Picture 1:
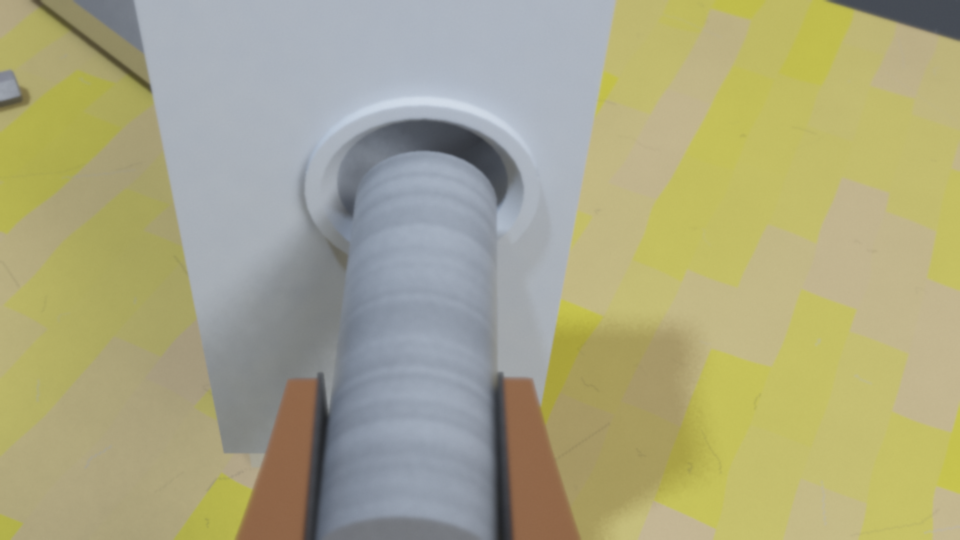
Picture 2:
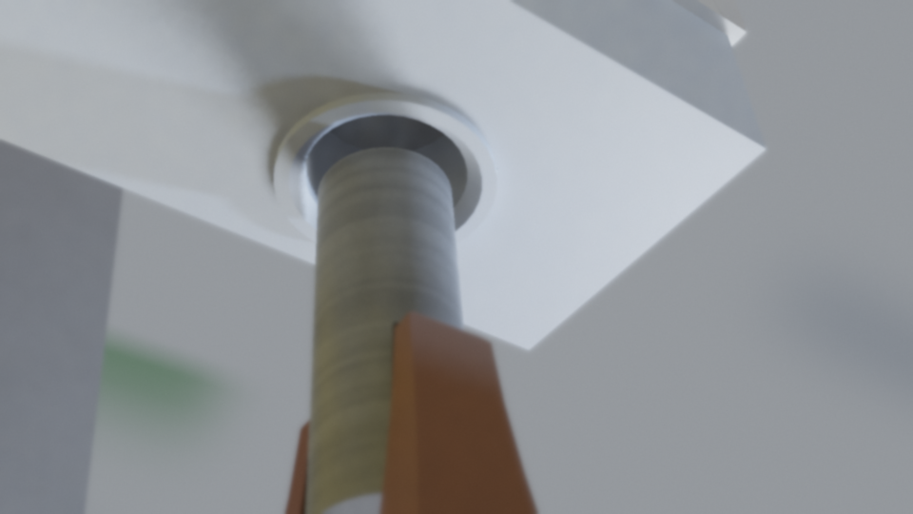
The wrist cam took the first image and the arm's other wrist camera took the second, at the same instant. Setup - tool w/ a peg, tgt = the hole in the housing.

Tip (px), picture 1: [426, 205]
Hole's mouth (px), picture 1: [422, 196]
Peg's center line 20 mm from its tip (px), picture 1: [419, 320]
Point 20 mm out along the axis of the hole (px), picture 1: [422, 311]
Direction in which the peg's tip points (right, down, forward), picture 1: [0.01, -0.73, 0.68]
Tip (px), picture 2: [385, 198]
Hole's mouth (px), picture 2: [386, 187]
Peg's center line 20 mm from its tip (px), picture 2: [388, 307]
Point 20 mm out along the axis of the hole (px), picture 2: [383, 297]
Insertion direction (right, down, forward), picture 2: [-0.03, -0.74, 0.67]
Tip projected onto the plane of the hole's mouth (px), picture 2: [385, 189]
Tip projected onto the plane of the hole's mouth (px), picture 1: [426, 195]
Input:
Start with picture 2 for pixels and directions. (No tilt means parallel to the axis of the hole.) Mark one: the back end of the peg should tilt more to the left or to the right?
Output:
left
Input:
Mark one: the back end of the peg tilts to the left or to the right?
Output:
right
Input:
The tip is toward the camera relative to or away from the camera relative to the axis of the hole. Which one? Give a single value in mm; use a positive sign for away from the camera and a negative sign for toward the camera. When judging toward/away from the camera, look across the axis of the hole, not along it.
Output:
0.5
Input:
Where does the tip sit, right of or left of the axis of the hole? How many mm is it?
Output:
0.1 mm left
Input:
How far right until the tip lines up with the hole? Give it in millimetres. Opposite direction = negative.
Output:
0.1
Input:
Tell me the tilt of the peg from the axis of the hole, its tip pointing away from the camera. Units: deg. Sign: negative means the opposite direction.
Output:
1.5
